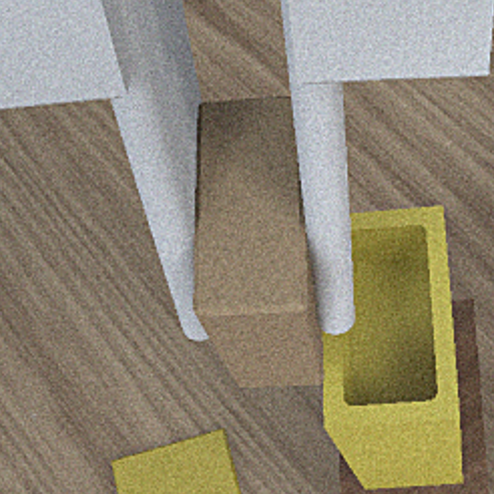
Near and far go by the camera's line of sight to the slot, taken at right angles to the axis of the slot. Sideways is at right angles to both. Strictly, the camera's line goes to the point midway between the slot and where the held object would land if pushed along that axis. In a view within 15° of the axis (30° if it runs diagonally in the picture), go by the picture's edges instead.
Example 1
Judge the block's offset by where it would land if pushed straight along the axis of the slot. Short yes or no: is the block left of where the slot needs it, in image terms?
Yes
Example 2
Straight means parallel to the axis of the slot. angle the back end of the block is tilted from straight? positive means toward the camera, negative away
+4.6°
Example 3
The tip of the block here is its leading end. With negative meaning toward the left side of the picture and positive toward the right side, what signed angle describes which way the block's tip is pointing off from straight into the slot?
-4.4°
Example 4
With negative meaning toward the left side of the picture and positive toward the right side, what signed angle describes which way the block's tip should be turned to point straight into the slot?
+4.4°
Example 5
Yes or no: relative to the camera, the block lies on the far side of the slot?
Yes
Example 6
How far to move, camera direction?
5.8 mm toward the camera.
